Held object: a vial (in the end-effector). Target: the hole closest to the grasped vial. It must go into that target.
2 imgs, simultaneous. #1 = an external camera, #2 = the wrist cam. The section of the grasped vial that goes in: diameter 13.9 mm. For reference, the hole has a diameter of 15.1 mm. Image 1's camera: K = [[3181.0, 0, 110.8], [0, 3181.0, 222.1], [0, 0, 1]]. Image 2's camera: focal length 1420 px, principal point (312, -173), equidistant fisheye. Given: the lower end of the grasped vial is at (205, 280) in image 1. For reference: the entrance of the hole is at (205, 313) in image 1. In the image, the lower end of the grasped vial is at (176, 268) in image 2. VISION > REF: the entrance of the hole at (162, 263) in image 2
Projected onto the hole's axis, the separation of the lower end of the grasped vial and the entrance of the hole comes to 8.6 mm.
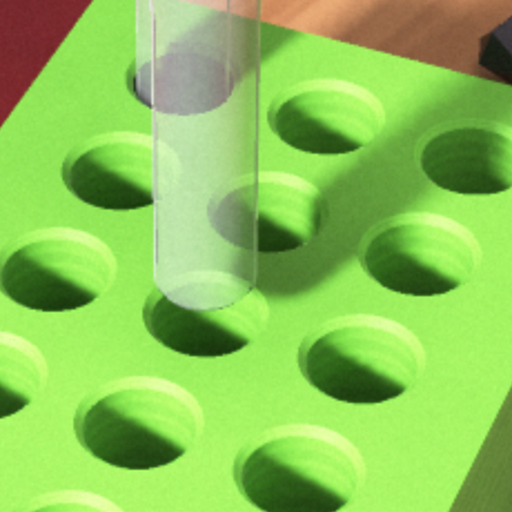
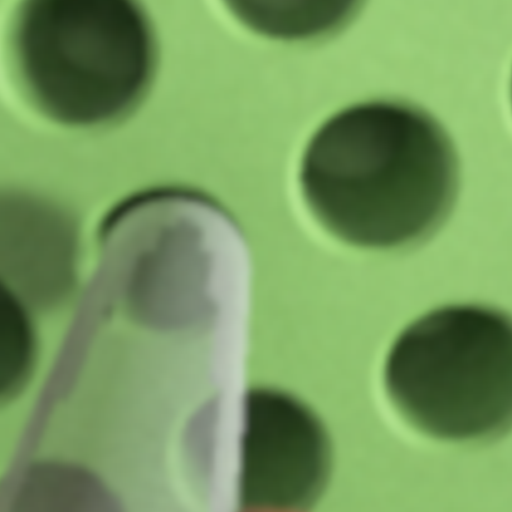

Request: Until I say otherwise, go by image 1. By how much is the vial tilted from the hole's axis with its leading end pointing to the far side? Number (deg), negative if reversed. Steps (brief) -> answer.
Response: If it were straight, the vial would be seen about 47° from end-on
It's seen about 48° from end-on
Its tail end leans 48 - 47 = 1° to the far side, so its leading end points to the near side
Answer: -1
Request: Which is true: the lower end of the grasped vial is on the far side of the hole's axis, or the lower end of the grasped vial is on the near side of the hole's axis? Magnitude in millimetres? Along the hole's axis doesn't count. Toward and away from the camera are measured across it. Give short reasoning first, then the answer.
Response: Image 1: leading end at (205, 280), hole at (205, 313)
Image 2: leading end at (176, 268), hole at (162, 263)
Let g be the gap along the axis, d the offset away from image 1's camera, and s the offset to the right in image 1
s ≈ -0.1 mm
In image 1 it looks 4.5 mm out along the axis: 0.73 g + 0.69 d = 4.5
In image 2 it looks 0.2 mm out along the axis: 0.26 g + 0.83 d - 0.5 s = 0.2
Solving: g = 8.5 mm, d = -2.5 mm
Answer: 2.5 mm to the near side
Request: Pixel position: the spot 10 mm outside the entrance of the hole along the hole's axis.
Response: (205, 259)
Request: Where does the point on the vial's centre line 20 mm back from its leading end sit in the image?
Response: (205, 165)
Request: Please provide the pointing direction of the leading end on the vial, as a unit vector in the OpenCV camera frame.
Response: [0.02, 0.76, 0.65]
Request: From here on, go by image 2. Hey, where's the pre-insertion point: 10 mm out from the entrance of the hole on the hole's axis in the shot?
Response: (155, 290)
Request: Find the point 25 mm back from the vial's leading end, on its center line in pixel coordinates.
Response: (154, 357)
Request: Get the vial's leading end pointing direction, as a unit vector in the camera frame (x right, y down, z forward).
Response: [-0.02, 0.03, 1.00]
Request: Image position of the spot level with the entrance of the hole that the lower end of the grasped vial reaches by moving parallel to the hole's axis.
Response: (180, 246)
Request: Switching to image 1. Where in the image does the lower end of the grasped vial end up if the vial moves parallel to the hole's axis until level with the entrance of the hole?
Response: (205, 326)
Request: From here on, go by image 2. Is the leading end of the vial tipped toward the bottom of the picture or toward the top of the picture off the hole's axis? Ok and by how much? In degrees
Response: 1° up
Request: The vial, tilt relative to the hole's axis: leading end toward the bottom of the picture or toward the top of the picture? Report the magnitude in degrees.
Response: 1° up
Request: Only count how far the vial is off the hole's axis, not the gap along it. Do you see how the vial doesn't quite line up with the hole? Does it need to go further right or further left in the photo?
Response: It needs to go further left.
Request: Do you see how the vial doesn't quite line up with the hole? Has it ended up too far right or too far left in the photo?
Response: It's ended up too far right.
